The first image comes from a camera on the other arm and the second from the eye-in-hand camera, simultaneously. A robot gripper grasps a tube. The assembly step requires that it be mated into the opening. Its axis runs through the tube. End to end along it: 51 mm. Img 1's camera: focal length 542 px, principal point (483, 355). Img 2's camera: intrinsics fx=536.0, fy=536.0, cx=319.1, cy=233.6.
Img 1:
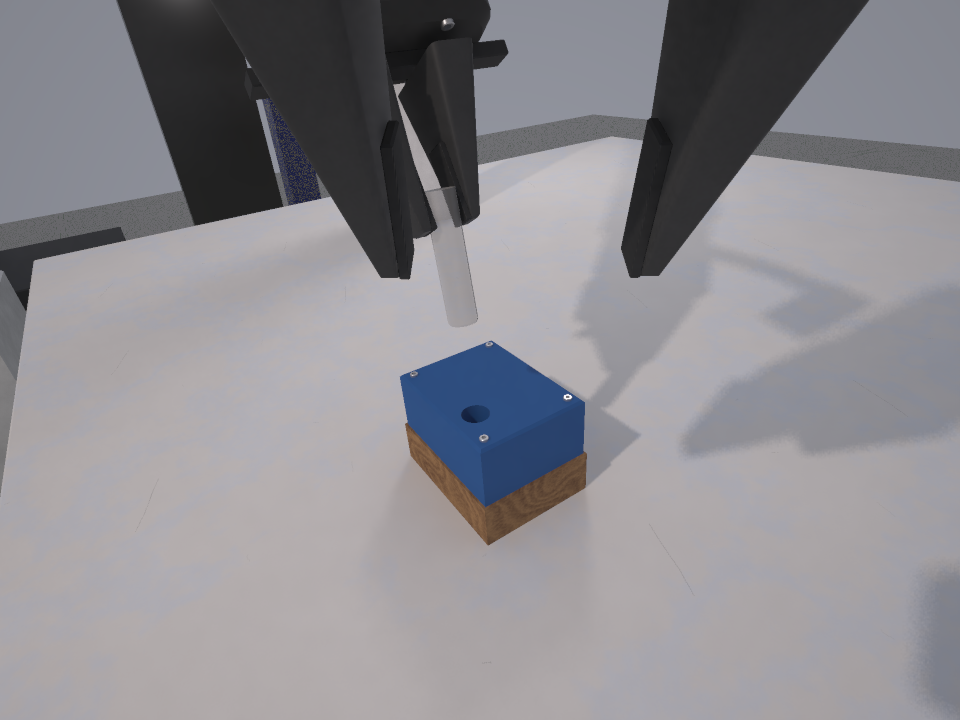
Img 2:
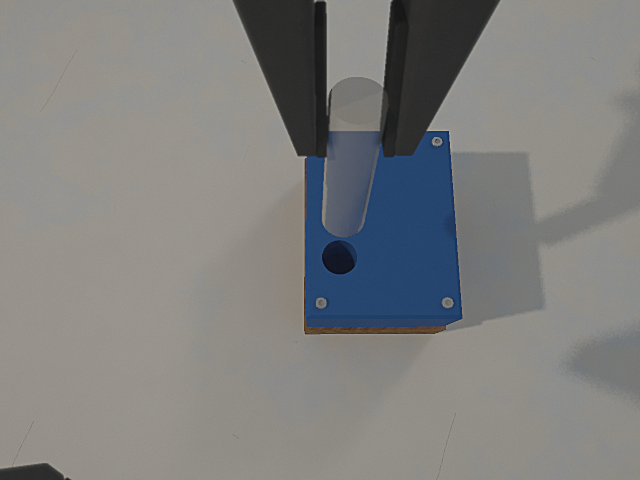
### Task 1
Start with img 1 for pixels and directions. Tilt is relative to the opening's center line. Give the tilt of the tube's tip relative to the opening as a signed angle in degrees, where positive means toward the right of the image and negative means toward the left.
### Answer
+5°

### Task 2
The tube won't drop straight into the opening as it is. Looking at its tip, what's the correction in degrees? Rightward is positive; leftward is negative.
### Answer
-5°

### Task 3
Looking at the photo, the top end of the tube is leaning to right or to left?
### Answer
left

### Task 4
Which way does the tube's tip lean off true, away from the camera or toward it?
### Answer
Toward

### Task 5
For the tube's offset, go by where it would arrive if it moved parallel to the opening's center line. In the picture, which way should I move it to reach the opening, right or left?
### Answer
right

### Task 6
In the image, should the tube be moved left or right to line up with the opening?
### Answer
Right

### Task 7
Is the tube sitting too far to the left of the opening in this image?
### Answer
Yes
